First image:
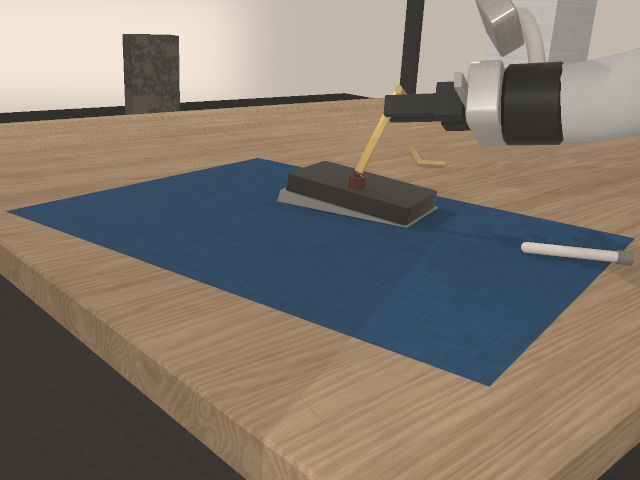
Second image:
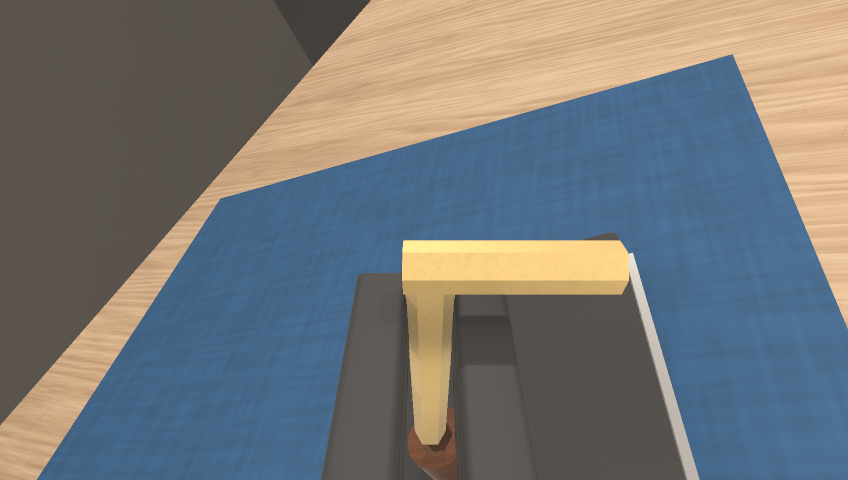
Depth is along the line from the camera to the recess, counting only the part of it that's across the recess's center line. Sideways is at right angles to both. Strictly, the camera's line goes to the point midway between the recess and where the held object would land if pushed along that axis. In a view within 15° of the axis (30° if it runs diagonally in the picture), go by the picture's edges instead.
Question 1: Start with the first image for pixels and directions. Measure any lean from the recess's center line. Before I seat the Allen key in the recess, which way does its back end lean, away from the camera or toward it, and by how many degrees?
Away from the camera, by 19 degrees.
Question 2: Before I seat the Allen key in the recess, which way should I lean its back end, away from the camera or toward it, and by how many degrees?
Toward the camera, by 19 degrees.
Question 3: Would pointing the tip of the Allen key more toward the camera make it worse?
Yes
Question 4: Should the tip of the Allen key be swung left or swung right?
It should be swung right.
